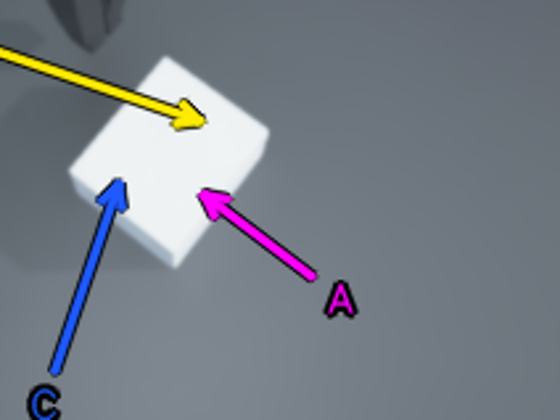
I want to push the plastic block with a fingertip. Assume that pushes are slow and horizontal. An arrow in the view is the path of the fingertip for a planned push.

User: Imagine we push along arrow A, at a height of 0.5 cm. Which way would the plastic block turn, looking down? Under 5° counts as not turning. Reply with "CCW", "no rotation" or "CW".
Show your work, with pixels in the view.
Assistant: The push goes from (311, 276) to (204, 194).
In the view, it goes mostly left.
The center of mass is at (169, 162). Projected to the push's height, it's at (169, 168).
The push's line passes through the center of mass.
Pushing left, through the center of mass, slides it with almost no turn.
Answer: no rotation
